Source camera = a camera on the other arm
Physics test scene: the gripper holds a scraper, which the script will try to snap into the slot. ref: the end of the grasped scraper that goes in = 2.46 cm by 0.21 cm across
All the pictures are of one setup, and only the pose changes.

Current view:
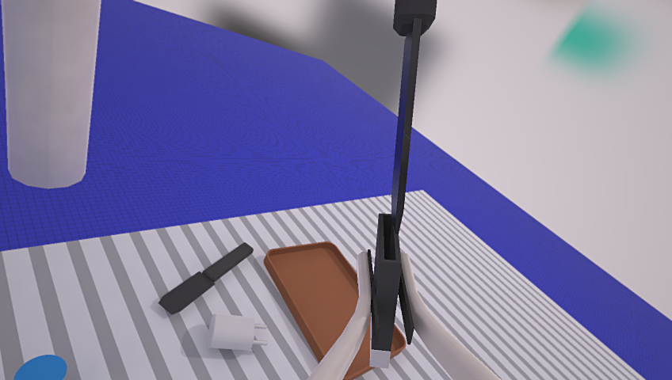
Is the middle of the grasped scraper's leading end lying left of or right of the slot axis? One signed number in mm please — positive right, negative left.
1.5
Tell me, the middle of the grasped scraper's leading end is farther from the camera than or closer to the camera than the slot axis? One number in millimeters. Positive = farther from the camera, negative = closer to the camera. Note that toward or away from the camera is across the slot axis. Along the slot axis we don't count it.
2.3
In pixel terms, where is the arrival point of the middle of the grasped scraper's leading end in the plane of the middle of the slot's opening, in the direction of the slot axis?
(393, 232)
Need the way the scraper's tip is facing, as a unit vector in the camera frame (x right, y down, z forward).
[-0.05, 0.98, 0.20]

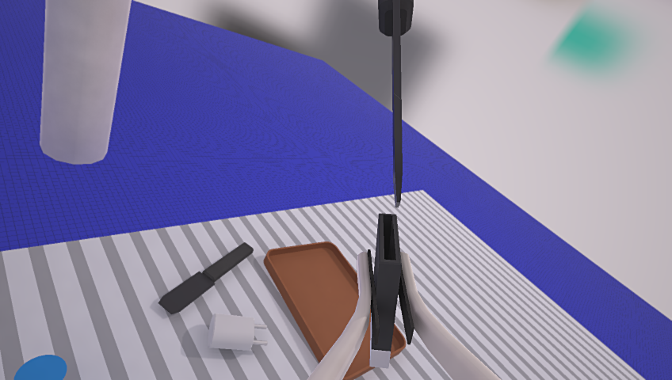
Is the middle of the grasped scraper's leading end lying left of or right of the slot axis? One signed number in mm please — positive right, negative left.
1.7
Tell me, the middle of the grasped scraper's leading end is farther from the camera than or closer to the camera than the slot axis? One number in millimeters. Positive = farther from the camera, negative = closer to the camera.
-2.3
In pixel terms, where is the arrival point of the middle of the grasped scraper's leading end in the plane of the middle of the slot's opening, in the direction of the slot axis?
(393, 239)
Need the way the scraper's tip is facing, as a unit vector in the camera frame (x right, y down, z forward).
[-0.01, 0.99, -0.13]

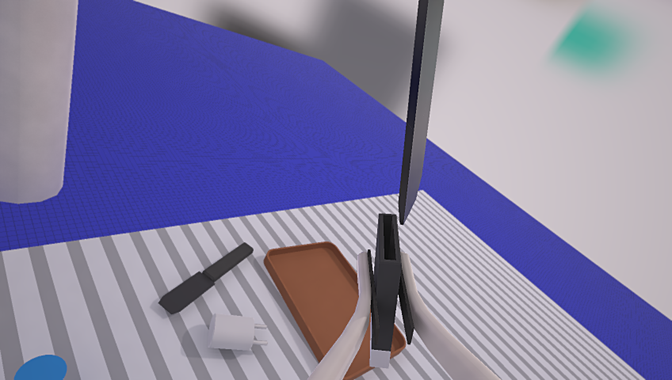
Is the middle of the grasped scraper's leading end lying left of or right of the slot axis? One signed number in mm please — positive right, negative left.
5.2
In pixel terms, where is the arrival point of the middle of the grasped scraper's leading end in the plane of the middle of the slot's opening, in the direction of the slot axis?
(405, 236)
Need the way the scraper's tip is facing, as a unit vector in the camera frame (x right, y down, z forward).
[-0.02, 0.91, 0.41]

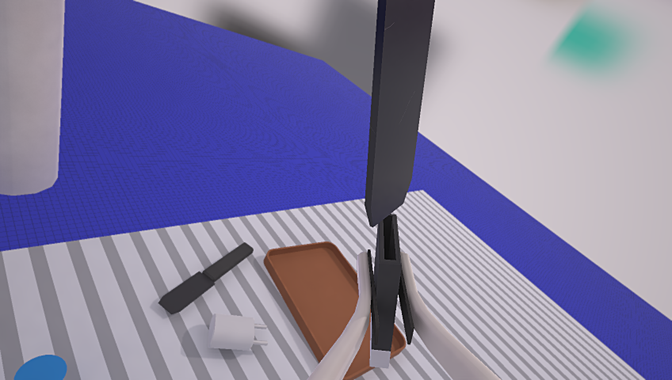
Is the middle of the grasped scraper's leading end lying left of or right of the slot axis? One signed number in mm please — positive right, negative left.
-1.0
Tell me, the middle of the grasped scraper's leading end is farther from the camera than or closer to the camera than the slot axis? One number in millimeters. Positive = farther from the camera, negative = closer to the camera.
-2.5
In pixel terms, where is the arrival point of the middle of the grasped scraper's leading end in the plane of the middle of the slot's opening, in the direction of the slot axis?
(385, 239)
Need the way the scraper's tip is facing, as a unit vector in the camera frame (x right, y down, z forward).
[-0.02, 0.90, 0.44]

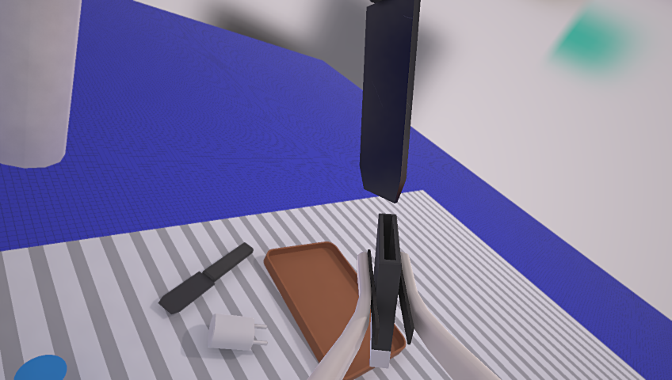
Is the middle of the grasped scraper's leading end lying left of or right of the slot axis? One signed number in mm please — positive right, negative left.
-4.3
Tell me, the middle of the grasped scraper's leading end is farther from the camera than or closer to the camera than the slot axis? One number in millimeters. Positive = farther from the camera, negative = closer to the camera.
7.2
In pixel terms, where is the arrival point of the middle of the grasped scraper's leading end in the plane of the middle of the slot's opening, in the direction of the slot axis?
(377, 222)
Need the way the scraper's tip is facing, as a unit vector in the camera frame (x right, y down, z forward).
[-0.03, 0.97, 0.25]

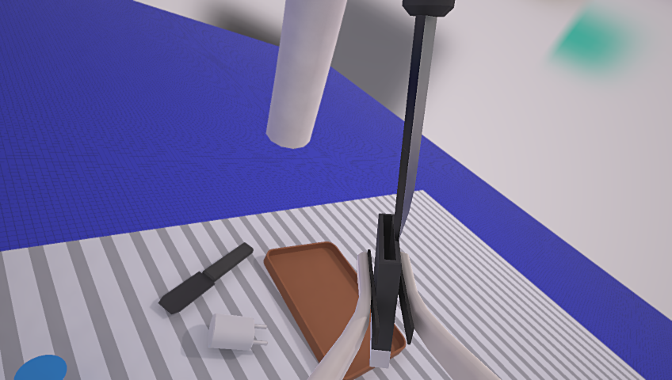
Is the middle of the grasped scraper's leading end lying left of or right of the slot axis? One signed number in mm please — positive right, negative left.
4.0
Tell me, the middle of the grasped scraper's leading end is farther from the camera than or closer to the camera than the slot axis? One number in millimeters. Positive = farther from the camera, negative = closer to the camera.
0.0
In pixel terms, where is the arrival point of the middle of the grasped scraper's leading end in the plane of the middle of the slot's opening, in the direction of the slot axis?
(401, 236)
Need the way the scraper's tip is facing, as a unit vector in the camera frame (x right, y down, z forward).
[-0.02, 0.90, 0.44]

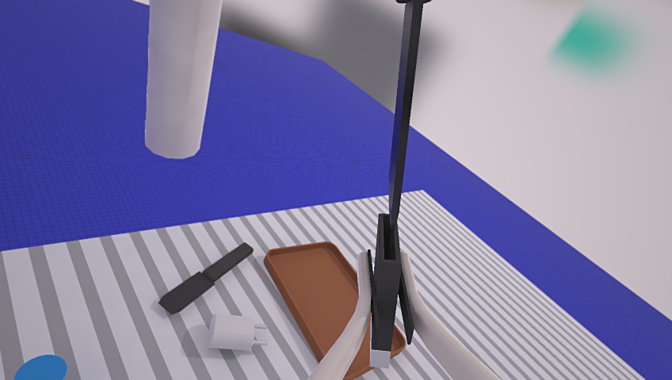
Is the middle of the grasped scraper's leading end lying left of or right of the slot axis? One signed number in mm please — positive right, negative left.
0.0
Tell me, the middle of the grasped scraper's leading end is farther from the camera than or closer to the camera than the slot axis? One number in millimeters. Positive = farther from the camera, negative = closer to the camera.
0.3
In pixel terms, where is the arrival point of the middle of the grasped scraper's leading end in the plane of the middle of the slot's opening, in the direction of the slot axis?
(389, 234)
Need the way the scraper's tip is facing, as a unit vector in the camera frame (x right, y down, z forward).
[-0.02, 0.90, 0.44]

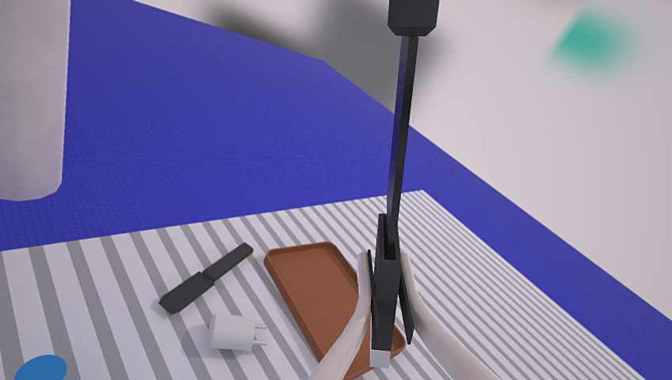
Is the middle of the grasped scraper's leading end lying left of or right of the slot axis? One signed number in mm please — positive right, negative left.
0.0
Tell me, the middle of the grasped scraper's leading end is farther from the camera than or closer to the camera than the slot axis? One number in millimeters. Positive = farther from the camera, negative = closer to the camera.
0.0
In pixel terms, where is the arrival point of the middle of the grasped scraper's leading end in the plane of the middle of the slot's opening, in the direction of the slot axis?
(388, 235)
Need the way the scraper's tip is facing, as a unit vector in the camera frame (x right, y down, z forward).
[-0.02, 0.90, 0.44]
